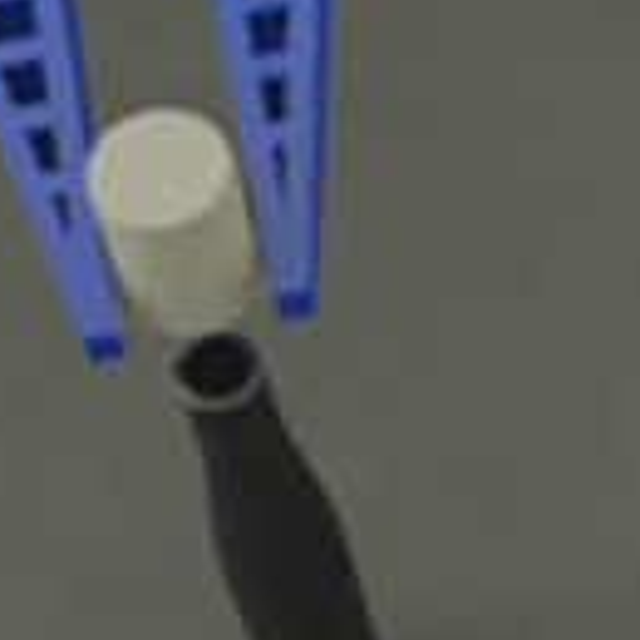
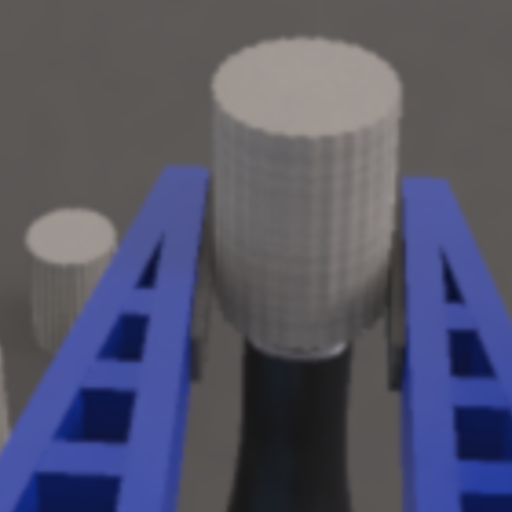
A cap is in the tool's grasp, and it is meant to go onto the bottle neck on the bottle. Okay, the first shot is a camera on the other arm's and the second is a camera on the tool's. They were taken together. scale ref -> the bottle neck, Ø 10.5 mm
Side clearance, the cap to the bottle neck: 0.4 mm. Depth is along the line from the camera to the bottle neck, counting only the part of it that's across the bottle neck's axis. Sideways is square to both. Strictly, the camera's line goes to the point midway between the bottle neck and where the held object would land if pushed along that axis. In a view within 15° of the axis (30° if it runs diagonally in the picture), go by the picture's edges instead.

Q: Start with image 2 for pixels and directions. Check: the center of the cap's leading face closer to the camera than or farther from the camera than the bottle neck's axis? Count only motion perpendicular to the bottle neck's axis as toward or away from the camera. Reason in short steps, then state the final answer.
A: Image 2: lower end at (301, 294), bottle neck at (298, 321)
Image 1: lower end at (193, 277), bottle neck at (217, 366)
Let g be the gap along the axis, d the offset away from image 2's camera, and s the offset to the right in image 2
s ≈ 0.1 mm
In image 2 it looks 2.4 mm out along the axis: 0.75 g + 0.66 d = 2.4
In image 1 it looks 10.2 mm out along the axis: 0.56 g - 0.82 d + 0.11 s = 10.2
Solving: g = 8.8 mm, d = -6.4 mm
=> closer
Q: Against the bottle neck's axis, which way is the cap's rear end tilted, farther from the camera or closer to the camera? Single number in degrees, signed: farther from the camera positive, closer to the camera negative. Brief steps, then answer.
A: If it were straight, the cap would be seen about 50° from end-on
It's seen about 51° from end-on
Its rear end leans 51 - 50 = 1° farther from the camera, so its lower end points closer to the camera
=> 1
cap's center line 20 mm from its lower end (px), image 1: (160, 176)
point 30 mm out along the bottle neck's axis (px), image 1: (163, 213)
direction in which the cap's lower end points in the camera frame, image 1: [0.02, 0.49, 0.87]
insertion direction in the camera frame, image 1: [0.04, 0.52, 0.86]
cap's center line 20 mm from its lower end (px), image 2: (306, 99)
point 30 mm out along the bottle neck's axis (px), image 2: (311, 49)
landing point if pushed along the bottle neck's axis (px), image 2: (297, 368)
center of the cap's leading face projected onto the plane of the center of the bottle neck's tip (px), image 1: (208, 320)
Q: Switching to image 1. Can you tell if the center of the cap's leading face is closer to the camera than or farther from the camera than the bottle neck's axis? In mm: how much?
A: farther, 6.4 mm
